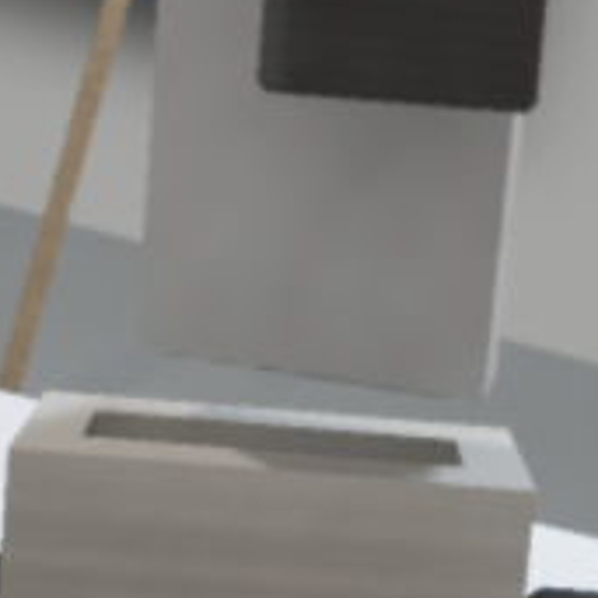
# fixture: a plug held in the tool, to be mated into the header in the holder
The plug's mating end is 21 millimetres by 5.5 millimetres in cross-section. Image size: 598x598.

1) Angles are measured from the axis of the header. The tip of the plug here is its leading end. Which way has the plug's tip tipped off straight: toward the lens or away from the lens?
Away from the lens, by 6°.
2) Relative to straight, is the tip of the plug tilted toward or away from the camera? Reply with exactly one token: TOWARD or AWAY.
AWAY
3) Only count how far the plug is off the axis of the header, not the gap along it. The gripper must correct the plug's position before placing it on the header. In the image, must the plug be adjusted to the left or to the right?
To the left
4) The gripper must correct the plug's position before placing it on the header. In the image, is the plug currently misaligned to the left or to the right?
To the right
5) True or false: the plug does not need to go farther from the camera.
True
